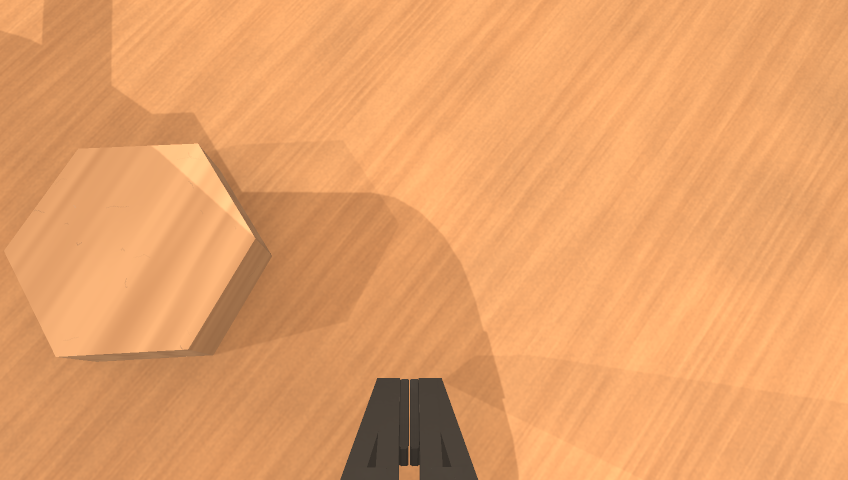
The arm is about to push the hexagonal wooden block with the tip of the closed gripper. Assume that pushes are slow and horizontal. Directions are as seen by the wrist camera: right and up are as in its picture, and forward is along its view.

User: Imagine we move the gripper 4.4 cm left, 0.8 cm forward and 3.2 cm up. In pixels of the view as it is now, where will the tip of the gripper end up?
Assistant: (197, 221)

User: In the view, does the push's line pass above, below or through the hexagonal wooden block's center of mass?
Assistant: Above it

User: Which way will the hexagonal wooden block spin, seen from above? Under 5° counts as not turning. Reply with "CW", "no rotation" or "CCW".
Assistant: CCW

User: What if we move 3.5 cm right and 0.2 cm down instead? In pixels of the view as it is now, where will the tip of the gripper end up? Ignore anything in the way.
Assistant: (590, 397)
